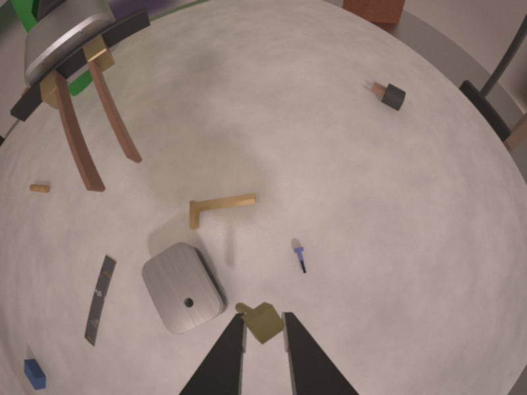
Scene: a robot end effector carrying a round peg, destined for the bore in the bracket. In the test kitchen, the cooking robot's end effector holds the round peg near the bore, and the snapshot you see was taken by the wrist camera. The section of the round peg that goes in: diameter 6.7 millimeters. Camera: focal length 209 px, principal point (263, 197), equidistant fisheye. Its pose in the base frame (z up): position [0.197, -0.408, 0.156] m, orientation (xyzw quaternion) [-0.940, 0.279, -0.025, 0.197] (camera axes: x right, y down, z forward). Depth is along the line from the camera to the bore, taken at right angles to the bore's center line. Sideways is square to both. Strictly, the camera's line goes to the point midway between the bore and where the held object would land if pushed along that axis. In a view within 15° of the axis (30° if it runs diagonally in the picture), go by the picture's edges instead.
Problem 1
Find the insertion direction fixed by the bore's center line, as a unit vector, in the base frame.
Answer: [0.00, 0.00, -1.00]

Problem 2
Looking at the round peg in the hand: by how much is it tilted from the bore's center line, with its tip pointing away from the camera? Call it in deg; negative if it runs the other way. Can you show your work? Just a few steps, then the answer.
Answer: Tip at (240, 307)
30 mm back along its center line: (256, 318)
If it were straight, that would be at (229, 315)
The difference has a component of 22.1 px toward the camera
At about 2.05 px/mm, that's 22.1 / 2.05 = 10.8 mm
Its tail end leans asin(10.8 / 30) = 21° that way, so its tip points away from the camera
Final answer: 21

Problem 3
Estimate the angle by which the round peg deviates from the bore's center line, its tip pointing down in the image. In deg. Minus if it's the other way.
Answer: -12

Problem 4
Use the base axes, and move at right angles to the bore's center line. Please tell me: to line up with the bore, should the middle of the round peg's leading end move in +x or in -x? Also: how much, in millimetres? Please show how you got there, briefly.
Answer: Move down in the image ≈ -14.1 mm, along [-0.15, -0.99, 0.00]
Move away from the camera ≈ 32.1 mm, along [-0.99, 0.15, 0.00]
x: -14.1 × -0.15 + 32.1 × -0.99 = -29.7 mm
Final answer: 29.7 mm -x

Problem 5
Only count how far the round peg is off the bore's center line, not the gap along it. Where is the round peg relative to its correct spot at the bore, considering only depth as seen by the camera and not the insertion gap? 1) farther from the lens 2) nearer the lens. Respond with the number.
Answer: 2

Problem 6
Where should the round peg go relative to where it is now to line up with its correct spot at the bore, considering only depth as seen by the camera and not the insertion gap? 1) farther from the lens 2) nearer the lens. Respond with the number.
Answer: 1

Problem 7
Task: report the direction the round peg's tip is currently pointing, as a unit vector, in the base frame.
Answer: [-0.32, 0.27, -0.91]

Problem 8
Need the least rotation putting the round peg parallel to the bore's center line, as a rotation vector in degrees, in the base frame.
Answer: [-16, -19, 0]
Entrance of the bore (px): (188, 302)
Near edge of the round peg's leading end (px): (245, 305)
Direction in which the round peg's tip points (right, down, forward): [-0.36, 0.31, 0.88]
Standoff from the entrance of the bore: 3.0 mm
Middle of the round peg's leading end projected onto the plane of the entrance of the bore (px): (241, 306)
